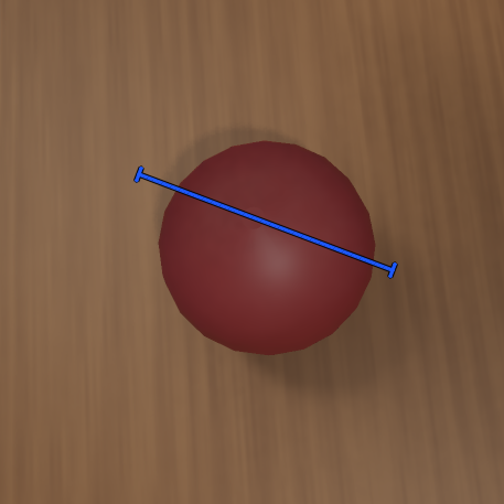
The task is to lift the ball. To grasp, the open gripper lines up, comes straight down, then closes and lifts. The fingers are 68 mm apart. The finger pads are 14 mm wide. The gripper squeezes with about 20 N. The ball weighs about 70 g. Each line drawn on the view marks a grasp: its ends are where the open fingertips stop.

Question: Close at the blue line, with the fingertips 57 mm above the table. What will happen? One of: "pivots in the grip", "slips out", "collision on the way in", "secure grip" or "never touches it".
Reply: slips out
